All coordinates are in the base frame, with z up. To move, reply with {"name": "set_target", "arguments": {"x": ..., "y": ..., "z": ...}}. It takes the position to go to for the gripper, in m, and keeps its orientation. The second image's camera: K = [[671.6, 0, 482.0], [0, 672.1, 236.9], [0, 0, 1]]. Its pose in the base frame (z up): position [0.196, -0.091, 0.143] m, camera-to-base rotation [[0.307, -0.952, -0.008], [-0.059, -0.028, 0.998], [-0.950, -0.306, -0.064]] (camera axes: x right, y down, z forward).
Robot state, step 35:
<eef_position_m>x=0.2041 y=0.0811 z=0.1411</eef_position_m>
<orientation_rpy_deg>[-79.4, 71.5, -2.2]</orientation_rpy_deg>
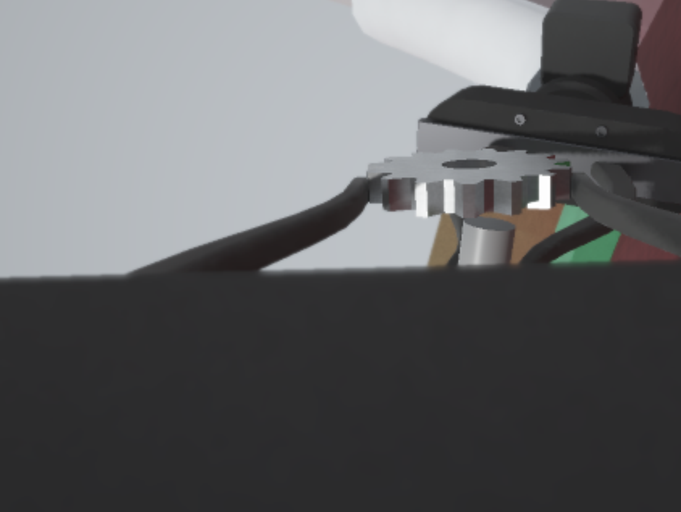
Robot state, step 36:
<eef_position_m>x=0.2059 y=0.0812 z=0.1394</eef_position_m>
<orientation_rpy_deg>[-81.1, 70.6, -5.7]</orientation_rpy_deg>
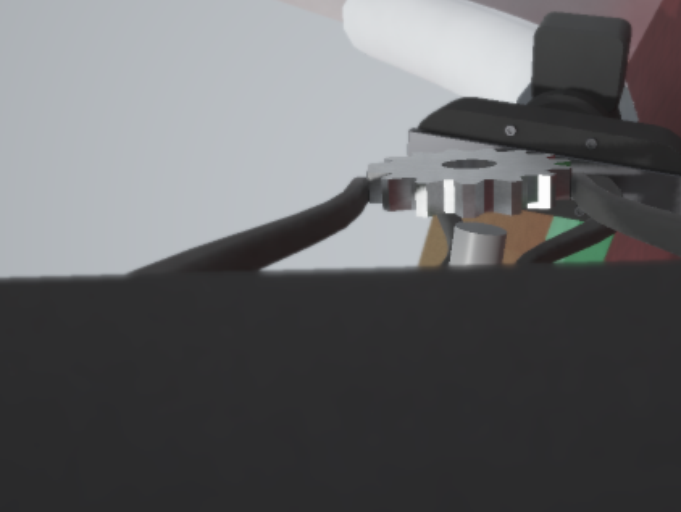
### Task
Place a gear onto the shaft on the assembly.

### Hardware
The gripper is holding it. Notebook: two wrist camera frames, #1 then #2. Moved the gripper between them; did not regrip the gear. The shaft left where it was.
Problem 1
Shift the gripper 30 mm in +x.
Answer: {"name": "set_target", "arguments": {"x": 0.2359, "y": 0.0812, "z": 0.1394}}
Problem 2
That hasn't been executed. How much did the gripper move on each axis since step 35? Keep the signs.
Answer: x=0.0018 y=0.0001 z=-0.0017
